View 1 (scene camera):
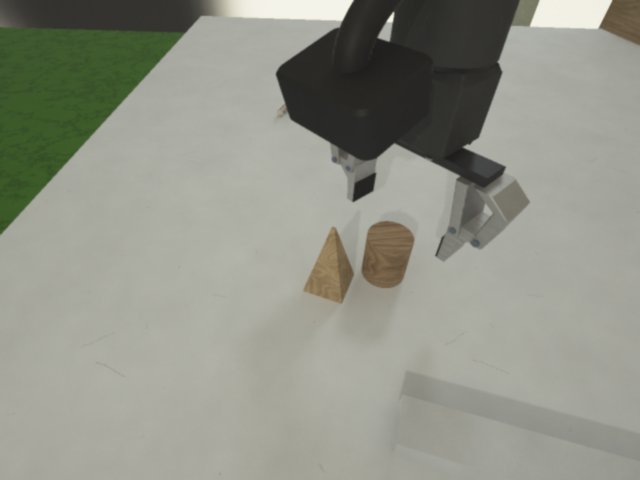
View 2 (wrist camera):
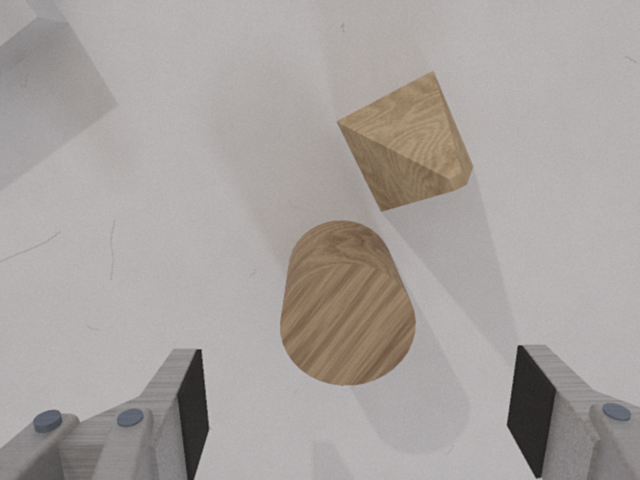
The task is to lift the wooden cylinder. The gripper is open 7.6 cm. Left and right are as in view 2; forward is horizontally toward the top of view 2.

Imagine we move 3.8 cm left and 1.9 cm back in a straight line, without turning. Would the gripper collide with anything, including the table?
No
